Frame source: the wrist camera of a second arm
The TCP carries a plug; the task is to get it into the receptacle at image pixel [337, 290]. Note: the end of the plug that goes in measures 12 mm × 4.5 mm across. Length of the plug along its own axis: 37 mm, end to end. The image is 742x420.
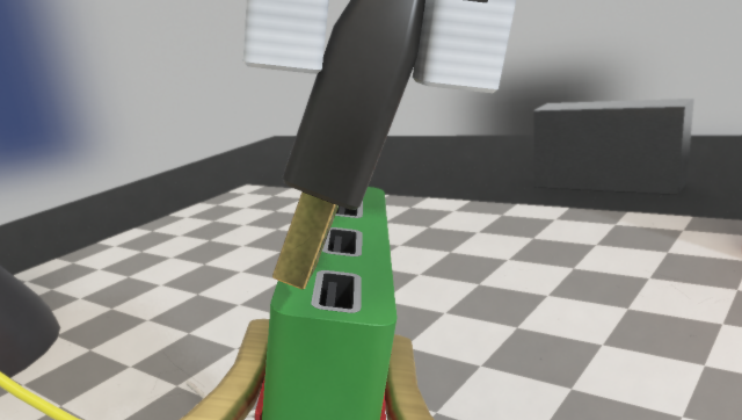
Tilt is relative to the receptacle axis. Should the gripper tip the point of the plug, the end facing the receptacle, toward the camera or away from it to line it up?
Away from it
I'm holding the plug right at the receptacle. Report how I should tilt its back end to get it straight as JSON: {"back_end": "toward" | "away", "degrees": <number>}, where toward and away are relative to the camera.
{"back_end": "toward", "degrees": 7}
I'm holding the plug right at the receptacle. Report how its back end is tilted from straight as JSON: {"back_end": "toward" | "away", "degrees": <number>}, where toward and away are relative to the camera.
{"back_end": "away", "degrees": 7}
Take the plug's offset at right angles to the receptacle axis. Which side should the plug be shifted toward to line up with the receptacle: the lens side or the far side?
the far side
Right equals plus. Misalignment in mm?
-7 mm
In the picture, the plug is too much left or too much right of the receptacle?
Too much left
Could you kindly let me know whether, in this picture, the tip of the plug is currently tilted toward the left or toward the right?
The tip is tilted toward the left.
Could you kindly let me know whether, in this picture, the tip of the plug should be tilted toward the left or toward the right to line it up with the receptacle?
The tip should be tilted toward the right.
